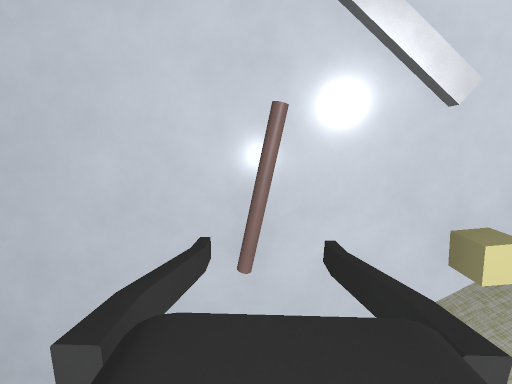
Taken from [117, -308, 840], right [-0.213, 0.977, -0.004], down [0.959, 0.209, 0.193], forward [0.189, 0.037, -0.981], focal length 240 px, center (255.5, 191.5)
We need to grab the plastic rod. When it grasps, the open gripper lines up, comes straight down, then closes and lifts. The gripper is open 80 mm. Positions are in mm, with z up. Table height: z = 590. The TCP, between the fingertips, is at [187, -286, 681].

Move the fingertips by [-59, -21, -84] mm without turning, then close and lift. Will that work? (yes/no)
yes

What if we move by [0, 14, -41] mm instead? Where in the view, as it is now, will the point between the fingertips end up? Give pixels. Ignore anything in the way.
[280, 233]

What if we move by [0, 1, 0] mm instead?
[268, 250]

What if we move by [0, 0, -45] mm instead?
[265, 228]

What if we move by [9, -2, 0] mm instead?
[261, 260]
